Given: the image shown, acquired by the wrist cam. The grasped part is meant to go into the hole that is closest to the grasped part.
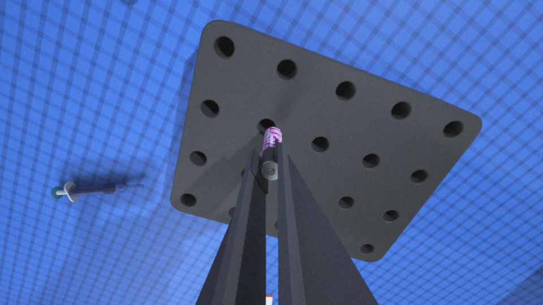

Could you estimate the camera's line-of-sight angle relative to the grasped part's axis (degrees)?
22
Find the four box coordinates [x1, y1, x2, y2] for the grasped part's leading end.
[265, 127, 281, 142]
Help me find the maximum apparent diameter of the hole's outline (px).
18
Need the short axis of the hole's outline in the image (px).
17
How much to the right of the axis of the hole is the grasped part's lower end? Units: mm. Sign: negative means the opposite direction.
+4.5
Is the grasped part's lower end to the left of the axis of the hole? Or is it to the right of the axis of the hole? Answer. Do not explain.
Right
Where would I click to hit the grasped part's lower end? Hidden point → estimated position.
[273, 134]
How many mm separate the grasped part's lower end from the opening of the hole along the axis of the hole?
8.3 mm
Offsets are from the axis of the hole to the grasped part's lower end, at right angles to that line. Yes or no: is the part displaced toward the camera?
No
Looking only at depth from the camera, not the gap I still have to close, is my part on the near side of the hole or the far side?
It's on the far side.
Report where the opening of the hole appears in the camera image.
[266, 127]
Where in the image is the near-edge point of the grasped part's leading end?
[273, 127]
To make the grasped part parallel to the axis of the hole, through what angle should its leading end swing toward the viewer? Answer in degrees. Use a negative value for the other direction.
0
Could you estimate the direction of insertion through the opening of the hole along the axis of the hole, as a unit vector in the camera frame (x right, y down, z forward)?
[0.02, -0.45, 0.89]
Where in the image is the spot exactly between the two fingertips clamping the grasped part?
[271, 155]
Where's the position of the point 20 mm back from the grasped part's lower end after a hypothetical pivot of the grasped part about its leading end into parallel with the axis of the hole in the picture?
[272, 148]
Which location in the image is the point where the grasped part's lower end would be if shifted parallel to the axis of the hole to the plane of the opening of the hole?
[273, 129]
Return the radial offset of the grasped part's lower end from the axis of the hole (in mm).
4.7
